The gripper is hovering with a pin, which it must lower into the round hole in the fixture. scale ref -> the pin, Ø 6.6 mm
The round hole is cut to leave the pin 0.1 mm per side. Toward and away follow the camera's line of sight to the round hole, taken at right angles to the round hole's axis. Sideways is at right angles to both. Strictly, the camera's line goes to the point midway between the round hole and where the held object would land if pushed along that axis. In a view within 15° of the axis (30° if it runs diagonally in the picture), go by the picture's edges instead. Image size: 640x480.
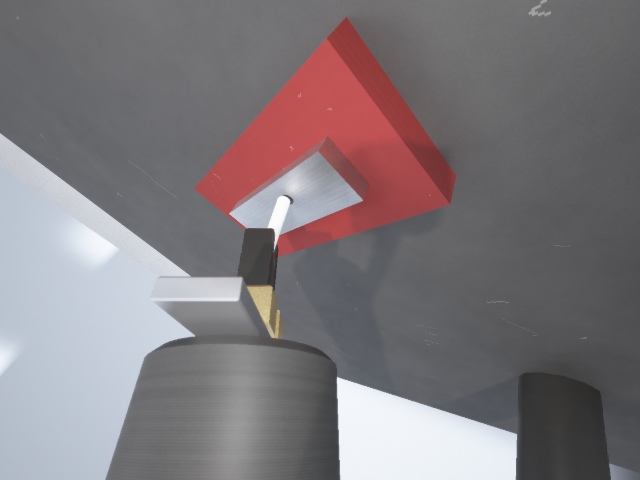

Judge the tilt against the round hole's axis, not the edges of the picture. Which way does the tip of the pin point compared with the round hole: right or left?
Left
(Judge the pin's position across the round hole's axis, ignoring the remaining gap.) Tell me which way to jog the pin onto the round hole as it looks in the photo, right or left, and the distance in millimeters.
Right, 2 millimeters
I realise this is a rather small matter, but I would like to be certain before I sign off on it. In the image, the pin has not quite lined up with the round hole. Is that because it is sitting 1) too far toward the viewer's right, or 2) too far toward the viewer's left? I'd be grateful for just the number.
2
